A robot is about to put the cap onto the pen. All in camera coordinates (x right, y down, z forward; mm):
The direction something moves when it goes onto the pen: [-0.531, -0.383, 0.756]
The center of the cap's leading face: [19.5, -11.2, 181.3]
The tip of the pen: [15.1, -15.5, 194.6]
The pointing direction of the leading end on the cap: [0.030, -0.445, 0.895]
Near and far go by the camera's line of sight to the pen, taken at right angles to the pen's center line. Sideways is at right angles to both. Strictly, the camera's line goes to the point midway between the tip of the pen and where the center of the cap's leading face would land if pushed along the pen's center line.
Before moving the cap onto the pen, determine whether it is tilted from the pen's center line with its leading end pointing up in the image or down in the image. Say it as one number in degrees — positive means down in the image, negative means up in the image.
-18
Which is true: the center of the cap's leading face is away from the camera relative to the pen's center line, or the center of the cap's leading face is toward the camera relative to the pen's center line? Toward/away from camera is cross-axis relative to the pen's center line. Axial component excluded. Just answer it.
toward
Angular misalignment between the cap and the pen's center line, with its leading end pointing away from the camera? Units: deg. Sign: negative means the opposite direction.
+29
